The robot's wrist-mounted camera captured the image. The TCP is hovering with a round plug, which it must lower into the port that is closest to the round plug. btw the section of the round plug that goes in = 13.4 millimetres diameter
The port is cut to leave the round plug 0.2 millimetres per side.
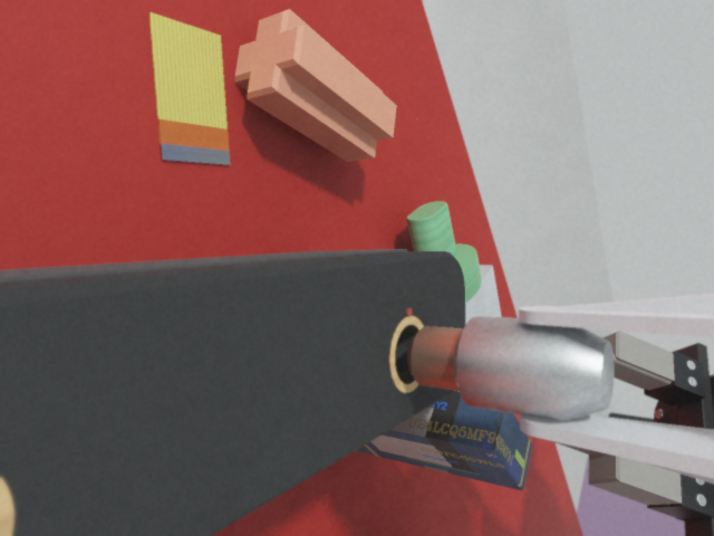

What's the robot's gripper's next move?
It's lined up and straight, so slide it straight in.
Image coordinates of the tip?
(417, 354)
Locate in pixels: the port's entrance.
(409, 354)
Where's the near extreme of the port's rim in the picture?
(394, 352)
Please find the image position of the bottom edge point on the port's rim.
(407, 384)
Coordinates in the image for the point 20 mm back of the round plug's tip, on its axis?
(502, 363)
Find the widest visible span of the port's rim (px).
60
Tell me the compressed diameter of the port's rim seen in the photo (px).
29
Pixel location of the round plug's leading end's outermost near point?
(407, 353)
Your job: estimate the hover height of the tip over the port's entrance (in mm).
2
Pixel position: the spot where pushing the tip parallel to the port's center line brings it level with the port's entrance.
(409, 354)
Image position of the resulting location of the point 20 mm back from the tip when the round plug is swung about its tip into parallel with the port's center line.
(502, 363)
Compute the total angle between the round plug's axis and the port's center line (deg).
0
